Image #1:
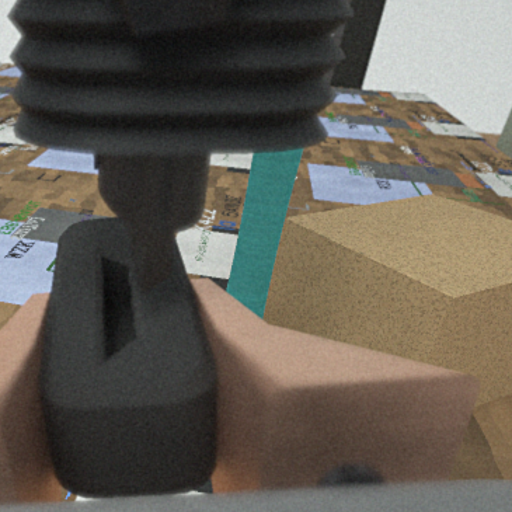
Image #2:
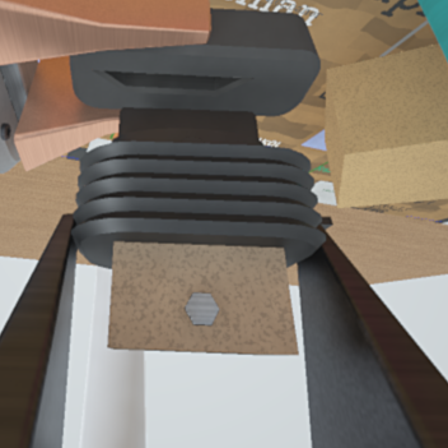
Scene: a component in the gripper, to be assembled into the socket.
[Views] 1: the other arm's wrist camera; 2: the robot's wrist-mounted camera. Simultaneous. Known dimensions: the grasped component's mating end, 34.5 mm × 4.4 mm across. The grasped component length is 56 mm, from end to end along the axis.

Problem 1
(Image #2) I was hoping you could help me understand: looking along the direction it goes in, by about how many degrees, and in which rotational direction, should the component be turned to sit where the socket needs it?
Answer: 2° clockwise
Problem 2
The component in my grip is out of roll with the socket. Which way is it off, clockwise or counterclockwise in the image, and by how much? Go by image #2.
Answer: Counterclockwise, by 2°.
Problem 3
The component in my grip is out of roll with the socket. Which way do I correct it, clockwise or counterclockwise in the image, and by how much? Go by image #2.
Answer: Clockwise, by 2°.
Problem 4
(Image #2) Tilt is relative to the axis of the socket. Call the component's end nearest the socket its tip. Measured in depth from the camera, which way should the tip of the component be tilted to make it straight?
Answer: Away from the camera
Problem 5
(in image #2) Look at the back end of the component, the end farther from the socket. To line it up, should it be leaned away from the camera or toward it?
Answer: Toward it
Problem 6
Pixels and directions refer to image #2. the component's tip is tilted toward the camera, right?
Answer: yes
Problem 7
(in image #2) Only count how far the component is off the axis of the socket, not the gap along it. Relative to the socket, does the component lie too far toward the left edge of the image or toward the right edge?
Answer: It lies too far toward the right edge.
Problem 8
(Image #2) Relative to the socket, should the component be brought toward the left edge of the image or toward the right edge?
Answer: It should be brought toward the left edge.
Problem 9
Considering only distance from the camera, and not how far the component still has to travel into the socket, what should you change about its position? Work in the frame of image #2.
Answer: Move it closer to the camera
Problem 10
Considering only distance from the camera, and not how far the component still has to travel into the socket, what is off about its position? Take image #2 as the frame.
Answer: It is too far from the camera
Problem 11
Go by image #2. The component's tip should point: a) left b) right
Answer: a
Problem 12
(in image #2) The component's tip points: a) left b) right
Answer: b
